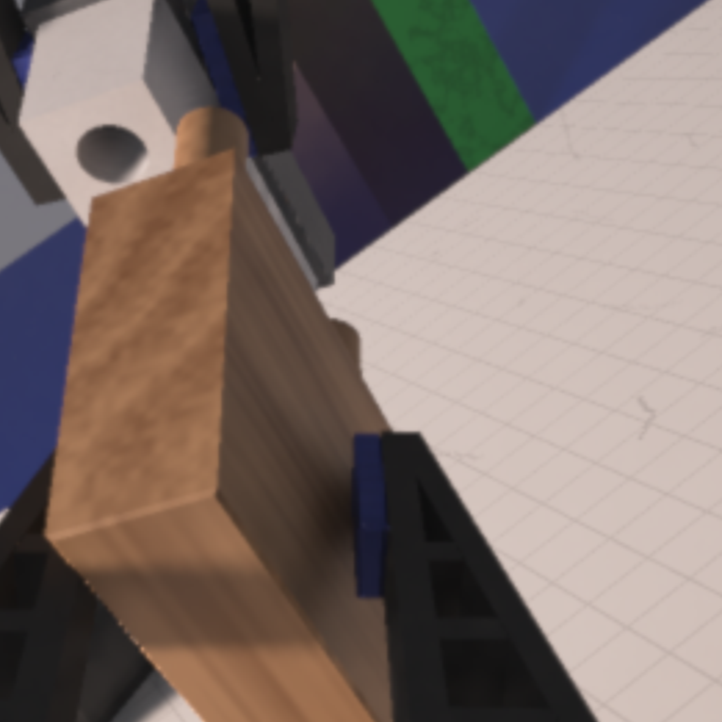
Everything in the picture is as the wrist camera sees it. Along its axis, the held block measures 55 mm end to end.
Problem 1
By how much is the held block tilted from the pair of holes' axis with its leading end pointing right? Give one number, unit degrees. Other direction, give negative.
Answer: -1
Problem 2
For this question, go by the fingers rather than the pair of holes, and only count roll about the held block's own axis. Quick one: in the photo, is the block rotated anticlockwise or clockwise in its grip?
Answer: It's rotated anticlockwise in its grip.
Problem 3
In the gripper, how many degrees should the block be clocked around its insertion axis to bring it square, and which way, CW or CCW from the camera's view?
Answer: 24° CW
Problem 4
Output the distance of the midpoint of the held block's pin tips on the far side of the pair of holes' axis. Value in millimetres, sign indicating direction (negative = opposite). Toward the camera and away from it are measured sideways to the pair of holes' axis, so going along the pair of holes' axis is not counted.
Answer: -4
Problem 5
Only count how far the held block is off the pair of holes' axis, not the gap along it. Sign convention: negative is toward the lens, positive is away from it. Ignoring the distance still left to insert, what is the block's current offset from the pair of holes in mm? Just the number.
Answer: -4
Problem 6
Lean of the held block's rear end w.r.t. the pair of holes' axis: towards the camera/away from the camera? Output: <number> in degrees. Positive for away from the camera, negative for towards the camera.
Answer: 1
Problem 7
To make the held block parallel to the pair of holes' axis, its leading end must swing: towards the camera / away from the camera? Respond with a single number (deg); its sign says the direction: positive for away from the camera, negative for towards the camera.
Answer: 1
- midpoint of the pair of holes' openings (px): (178, 261)
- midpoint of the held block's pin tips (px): (274, 241)
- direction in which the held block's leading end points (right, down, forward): [0.00, -0.76, 0.66]
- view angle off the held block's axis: 40°
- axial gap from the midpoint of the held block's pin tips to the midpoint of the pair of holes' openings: 0 mm
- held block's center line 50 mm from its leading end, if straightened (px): (258, 632)
